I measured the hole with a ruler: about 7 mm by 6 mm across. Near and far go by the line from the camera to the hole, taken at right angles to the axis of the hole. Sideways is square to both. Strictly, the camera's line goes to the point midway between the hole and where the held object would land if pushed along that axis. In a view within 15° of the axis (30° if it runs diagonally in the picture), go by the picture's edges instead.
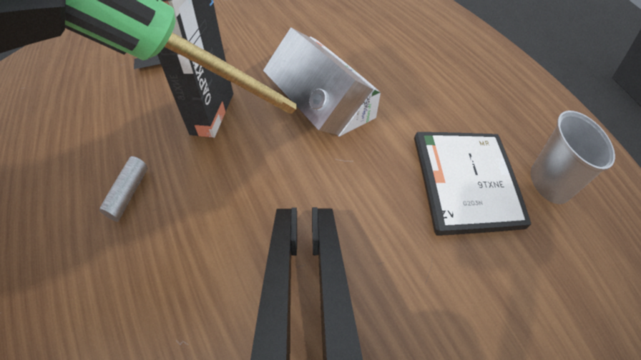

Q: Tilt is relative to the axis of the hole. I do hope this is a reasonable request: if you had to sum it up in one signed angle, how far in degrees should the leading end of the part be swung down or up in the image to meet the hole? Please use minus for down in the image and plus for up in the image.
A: +11°
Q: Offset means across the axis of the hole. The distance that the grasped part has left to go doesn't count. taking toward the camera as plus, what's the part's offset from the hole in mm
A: +4.6 mm
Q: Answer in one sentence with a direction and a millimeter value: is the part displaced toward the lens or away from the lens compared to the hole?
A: It is displaced 4.6 mm toward the lens.
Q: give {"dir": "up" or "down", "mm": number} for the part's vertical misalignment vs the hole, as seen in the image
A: {"dir": "down", "mm": 8.8}
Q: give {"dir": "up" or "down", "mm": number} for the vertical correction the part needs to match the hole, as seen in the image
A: {"dir": "up", "mm": 8.8}
